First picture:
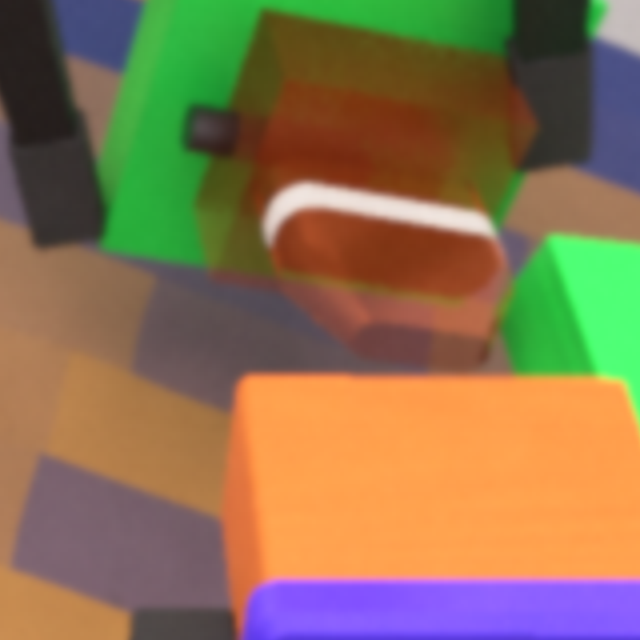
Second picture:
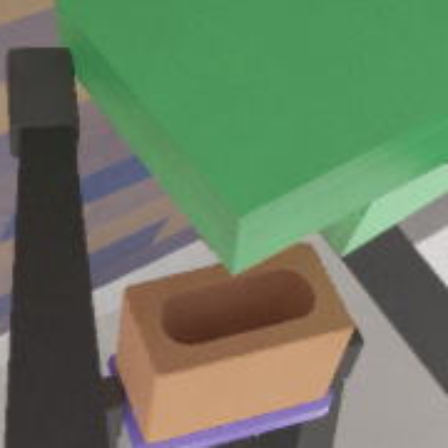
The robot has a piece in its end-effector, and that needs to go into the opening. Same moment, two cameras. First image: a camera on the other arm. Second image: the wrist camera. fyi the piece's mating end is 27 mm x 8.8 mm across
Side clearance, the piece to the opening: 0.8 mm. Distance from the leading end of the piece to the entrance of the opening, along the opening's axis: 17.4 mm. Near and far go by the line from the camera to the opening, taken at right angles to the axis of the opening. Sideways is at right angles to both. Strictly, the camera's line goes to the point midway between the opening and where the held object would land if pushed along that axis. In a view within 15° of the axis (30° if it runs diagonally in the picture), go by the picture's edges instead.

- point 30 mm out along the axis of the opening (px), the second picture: (263, 209)
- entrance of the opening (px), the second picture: (237, 306)
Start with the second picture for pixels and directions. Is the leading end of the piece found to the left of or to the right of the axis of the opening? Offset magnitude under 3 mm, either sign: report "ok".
ok
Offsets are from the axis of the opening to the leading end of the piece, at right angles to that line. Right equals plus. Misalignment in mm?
2.1 mm
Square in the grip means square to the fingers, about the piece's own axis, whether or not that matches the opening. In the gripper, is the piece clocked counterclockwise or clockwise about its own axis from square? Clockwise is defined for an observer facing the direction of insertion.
counterclockwise
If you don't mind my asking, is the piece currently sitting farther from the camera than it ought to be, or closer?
farther
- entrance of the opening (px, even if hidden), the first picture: (416, 450)
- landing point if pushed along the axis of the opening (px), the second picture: (252, 297)
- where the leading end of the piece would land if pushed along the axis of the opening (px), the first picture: (448, 458)
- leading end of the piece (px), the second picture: (267, 244)
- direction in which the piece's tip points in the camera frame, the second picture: [0.12, 0.64, 0.76]
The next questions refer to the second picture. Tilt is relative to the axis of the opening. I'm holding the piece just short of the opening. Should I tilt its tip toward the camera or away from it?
Toward the camera.
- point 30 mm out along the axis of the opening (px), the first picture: (375, 267)
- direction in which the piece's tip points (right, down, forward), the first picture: [0.10, 0.75, -0.66]
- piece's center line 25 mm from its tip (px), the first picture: (372, 212)
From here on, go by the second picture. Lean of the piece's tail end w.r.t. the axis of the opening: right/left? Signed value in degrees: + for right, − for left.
-3.8
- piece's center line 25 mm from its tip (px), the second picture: (281, 154)
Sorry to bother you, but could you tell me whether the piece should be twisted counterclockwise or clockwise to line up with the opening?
Clockwise
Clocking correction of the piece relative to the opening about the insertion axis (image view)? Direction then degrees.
CW 12.6 deg
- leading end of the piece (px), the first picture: (421, 347)
